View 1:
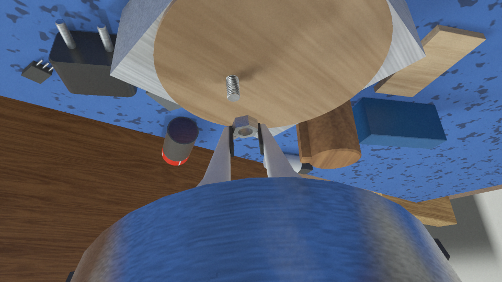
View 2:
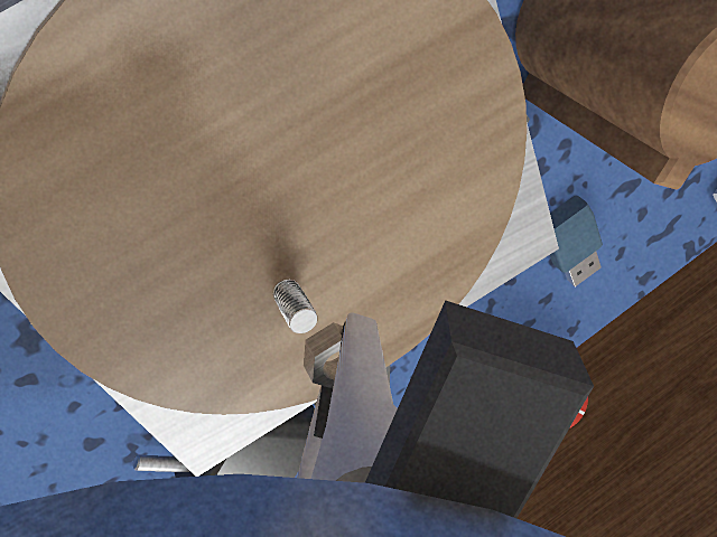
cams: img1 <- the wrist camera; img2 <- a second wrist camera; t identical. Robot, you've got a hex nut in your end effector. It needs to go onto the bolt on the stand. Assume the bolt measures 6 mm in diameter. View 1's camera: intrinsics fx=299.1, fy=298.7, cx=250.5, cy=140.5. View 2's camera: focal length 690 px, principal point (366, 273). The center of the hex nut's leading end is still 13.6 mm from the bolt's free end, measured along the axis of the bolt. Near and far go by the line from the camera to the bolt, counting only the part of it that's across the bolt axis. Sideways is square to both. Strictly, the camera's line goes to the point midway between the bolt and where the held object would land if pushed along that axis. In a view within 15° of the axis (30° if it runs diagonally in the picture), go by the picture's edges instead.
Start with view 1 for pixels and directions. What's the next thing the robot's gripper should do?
Move the hex nut 4.0 mm left and 1.1 mm to the far side. Then slide it straight on.
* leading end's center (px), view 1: (244, 121)
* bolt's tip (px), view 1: (233, 98)
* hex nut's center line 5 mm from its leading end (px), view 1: (245, 131)
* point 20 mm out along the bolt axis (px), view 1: (236, 136)
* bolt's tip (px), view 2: (303, 321)
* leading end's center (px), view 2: (329, 347)
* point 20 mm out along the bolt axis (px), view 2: (341, 388)
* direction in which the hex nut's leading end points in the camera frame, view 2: [-0.39, -0.52, 0.76]
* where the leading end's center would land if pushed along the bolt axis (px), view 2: (304, 304)
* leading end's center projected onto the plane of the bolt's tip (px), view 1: (242, 95)
